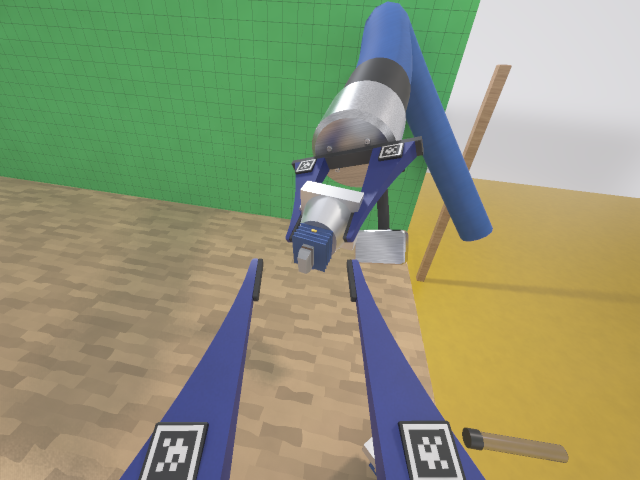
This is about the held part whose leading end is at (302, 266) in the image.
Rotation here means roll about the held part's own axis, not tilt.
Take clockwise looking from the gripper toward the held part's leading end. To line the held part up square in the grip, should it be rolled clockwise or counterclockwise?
clockwise

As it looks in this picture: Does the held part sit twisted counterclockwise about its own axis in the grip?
no

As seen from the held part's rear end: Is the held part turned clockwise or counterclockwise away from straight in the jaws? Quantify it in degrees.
20° counterclockwise
